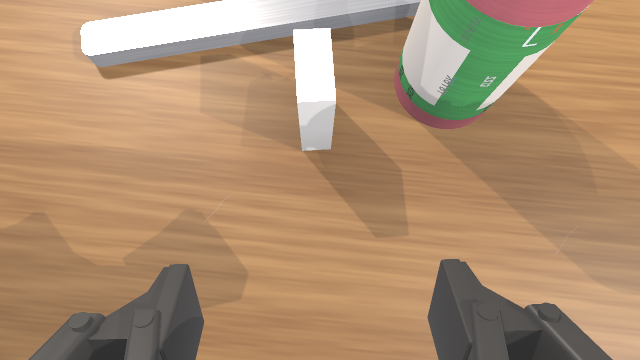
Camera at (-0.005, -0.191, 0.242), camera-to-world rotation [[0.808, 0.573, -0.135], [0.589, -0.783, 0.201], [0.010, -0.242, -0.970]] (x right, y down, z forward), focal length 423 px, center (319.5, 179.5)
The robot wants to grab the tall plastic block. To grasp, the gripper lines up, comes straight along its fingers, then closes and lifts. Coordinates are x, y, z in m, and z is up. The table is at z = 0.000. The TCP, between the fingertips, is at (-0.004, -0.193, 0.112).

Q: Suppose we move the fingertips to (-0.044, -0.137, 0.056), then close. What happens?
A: The fingers miss it, and close on air.

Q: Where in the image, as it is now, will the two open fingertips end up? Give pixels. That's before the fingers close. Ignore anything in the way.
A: (241, 138) and (391, 136)

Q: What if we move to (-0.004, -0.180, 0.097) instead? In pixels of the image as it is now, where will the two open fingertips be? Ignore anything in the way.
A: (232, 263) and (440, 259)

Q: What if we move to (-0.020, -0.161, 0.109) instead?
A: (225, 182) and (442, 179)

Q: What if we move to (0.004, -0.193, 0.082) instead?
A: (237, 306) and (429, 302)

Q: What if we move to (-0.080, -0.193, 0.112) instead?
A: (15, 150) and (235, 147)

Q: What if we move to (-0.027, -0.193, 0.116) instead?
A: (133, 247) and (372, 242)

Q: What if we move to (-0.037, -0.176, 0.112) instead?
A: (149, 186) and (372, 183)

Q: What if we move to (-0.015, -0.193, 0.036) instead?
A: (223, 277) and (371, 274)

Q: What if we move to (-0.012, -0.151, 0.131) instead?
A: (252, 150) and (507, 146)
